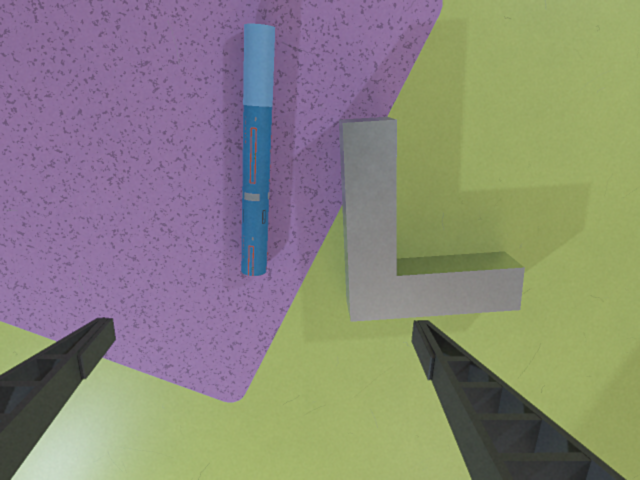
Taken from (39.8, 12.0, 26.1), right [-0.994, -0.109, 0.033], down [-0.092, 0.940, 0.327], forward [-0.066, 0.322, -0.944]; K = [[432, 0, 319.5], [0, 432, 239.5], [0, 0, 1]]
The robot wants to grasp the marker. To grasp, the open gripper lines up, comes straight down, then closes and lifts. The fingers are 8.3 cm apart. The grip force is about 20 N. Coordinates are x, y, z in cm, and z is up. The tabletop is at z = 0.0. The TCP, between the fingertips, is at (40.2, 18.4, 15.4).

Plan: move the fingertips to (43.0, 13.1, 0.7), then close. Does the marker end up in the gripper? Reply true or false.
true

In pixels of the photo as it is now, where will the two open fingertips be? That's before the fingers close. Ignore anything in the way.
(169, 102) and (319, 106)
